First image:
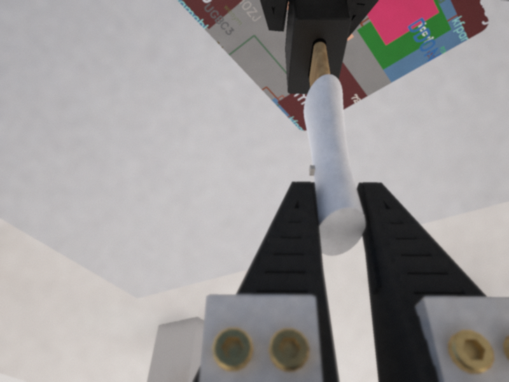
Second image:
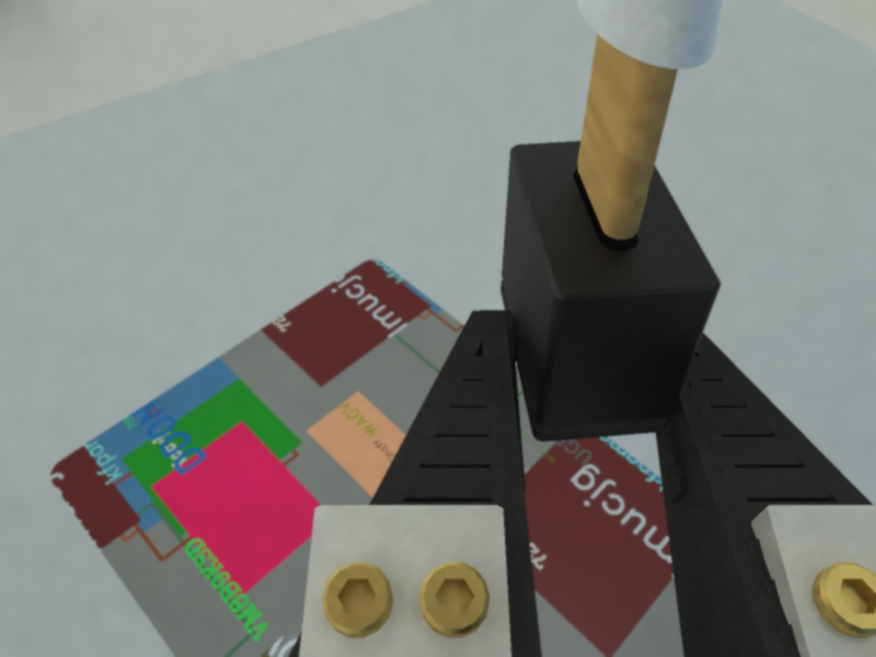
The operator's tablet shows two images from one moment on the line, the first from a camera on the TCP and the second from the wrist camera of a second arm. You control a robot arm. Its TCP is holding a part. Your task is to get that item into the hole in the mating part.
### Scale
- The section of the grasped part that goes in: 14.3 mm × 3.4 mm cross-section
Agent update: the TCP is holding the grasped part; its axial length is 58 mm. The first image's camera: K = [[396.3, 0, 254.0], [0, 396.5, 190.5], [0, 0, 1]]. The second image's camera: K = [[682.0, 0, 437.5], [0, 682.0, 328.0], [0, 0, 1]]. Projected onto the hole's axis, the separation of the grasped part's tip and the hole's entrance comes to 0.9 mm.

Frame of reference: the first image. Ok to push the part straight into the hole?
Yes. It's lined up and straight, so push it straight in.
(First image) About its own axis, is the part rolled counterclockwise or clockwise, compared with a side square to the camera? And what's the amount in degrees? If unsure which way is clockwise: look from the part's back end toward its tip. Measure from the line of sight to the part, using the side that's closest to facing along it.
Clockwise, 14 degrees
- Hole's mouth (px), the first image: [316, 60]
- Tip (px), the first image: [317, 62]
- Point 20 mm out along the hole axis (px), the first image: [322, 107]
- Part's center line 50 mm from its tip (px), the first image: [335, 203]
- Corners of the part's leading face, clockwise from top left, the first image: [314, 42], [325, 42], [319, 80], [309, 80]
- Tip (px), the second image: [605, 198]
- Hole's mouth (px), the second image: [604, 205]
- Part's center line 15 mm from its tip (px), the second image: [633, 55]
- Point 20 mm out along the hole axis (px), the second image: [642, 7]
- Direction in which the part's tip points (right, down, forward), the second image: [0.01, 0.70, 0.72]
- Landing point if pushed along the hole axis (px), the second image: [604, 205]
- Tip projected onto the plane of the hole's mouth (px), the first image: [316, 60]
